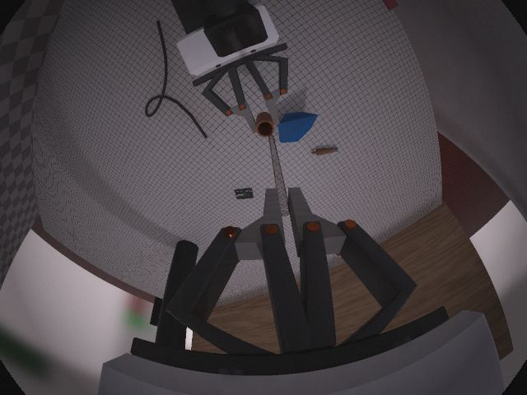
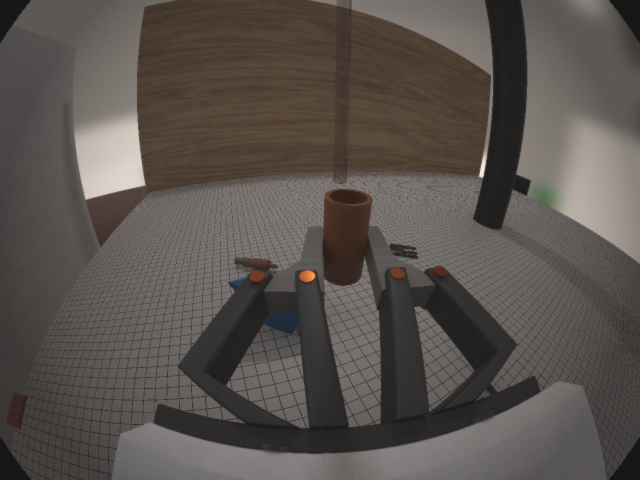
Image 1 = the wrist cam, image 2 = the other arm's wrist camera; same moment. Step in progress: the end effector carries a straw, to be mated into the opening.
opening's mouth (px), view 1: [265, 128]
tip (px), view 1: [270, 136]
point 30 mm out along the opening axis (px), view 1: [266, 140]
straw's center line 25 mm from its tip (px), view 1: [272, 146]
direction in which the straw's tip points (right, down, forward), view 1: [-0.03, -0.60, 0.80]
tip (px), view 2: [339, 181]
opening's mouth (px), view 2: [348, 196]
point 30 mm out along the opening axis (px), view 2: [353, 111]
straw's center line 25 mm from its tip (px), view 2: [342, 117]
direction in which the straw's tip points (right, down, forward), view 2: [-0.01, 0.84, 0.54]
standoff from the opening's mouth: 2.8 mm
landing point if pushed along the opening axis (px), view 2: [339, 188]
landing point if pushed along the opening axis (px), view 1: [270, 135]
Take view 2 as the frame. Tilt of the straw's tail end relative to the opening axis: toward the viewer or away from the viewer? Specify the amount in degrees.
toward, 2°
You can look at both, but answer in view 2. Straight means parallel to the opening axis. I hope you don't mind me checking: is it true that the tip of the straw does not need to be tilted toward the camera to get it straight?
No
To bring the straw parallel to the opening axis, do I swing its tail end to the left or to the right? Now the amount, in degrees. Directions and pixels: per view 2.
right, 1°
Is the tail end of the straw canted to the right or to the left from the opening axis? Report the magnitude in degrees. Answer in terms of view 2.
left, 1°
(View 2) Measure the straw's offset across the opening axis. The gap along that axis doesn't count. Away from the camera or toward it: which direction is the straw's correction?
Toward the camera.
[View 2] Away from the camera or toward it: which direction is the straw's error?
Away from the camera.
